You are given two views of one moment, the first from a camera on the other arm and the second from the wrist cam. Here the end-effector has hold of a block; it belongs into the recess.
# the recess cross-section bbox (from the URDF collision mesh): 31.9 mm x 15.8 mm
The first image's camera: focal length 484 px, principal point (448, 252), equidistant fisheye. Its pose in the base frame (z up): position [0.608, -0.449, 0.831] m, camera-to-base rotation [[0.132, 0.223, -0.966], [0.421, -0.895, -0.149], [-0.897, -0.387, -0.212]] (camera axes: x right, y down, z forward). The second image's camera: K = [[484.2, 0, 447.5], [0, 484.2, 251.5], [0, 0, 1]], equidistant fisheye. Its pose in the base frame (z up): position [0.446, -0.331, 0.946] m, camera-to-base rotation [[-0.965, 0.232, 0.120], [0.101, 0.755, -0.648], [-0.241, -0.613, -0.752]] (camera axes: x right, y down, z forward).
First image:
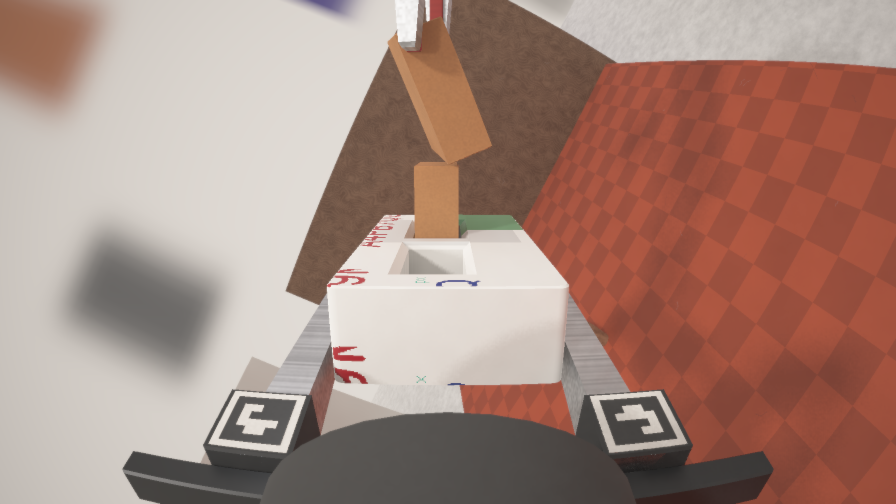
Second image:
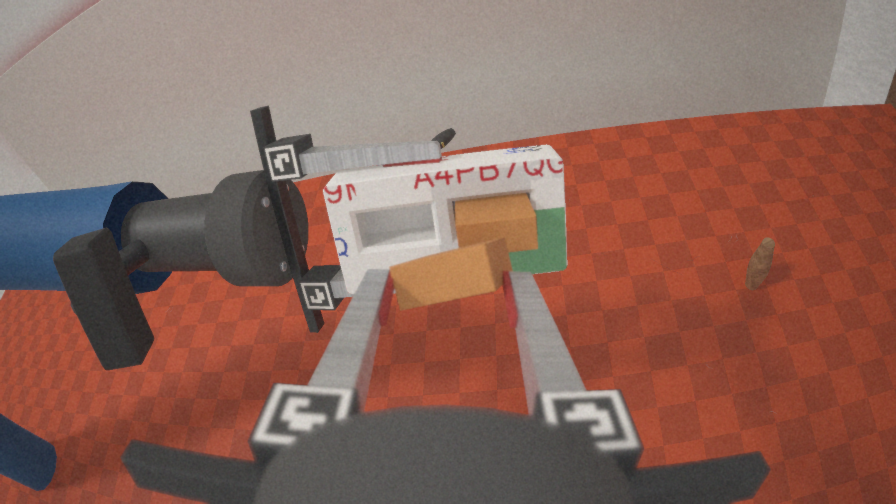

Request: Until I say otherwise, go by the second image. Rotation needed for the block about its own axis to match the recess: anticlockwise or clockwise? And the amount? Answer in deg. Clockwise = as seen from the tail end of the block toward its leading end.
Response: 9 degrees clockwise
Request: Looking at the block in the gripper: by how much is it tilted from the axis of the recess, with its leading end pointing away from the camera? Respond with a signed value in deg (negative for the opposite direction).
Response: 19
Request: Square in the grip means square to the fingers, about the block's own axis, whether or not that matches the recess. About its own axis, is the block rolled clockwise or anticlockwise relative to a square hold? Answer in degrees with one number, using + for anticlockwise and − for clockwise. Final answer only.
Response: 15
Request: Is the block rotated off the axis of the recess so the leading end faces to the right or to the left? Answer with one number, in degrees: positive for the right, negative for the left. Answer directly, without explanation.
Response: 16
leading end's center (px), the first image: (459, 147)
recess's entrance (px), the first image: (434, 255)
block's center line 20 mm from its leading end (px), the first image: (435, 87)
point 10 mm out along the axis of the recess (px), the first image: (434, 217)
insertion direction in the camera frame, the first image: [0.00, 0.97, 0.23]
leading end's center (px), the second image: (469, 264)
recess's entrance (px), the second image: (395, 228)
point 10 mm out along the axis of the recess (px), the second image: (392, 237)
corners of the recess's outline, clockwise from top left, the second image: (354, 215), (430, 205), (436, 240), (362, 249)
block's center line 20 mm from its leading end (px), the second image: (456, 270)
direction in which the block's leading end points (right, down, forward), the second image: [0.26, -0.08, 0.96]
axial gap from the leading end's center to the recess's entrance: 27.1 mm
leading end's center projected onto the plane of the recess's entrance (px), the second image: (467, 235)
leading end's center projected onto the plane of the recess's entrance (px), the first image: (459, 234)
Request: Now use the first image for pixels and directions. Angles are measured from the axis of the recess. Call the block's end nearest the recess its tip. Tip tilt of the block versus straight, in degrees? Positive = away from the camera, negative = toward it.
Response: +12°
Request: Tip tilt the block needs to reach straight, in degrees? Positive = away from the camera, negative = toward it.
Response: -12°
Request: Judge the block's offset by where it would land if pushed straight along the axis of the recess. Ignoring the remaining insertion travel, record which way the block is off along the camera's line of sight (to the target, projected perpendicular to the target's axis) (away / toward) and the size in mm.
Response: Away, 29.4 mm
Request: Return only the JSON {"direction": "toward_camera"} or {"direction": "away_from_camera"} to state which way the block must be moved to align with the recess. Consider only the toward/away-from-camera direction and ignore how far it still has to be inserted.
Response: {"direction": "toward_camera"}
